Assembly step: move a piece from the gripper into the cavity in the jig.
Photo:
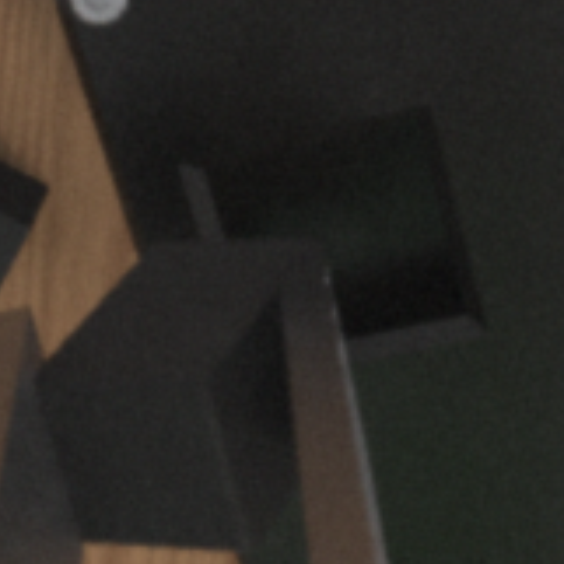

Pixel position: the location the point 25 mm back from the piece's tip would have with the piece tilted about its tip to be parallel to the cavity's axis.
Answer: (235, 433)

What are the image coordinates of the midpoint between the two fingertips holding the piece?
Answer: (178, 384)

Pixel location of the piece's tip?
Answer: (257, 316)

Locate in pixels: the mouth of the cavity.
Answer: (335, 250)

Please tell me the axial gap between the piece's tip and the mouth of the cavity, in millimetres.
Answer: 12.0 mm

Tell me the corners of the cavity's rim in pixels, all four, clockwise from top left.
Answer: (200, 176), (415, 125), (467, 322), (259, 366)

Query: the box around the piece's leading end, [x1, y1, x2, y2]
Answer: [163, 240, 351, 390]

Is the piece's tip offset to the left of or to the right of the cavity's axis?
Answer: Left

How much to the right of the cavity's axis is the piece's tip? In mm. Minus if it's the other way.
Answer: -7.0

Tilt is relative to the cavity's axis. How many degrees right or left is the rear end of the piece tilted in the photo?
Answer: 17° left.

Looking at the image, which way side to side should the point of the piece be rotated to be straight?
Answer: Left

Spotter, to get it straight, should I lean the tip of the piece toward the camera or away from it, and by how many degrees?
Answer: Away from the camera, 9°

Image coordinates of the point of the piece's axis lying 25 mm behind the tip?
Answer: (155, 447)

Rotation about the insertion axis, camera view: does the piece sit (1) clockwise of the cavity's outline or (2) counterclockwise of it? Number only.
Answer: 1

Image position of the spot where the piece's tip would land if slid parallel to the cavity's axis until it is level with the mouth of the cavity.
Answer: (266, 269)

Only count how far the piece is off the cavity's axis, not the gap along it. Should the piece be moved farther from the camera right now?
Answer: No

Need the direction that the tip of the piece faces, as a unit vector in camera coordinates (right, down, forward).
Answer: [0.41, -0.49, 0.77]
